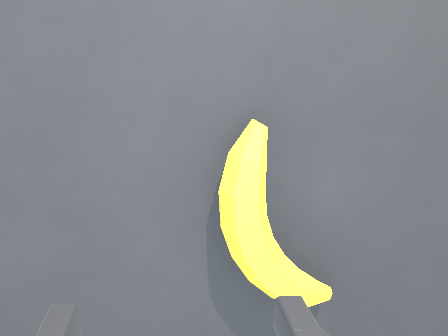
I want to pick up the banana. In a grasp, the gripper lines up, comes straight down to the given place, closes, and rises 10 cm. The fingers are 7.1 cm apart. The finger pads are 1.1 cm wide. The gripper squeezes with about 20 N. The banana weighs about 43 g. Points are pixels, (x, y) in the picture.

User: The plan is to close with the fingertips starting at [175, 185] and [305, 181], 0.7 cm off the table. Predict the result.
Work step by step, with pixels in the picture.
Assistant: Way in: clear.
The fingers overlap it by 1.5 cm from their tips.
Width at the pads: 2.5 cm
Once gripped, the pads press on it head-on.
Weight: about 43 g
Center of mass: [263, 240], 3.5 cm horizontally from the middle of where it's gripped
The pads can hold that.
Answer: It's held firmly, and lifts cleanly.
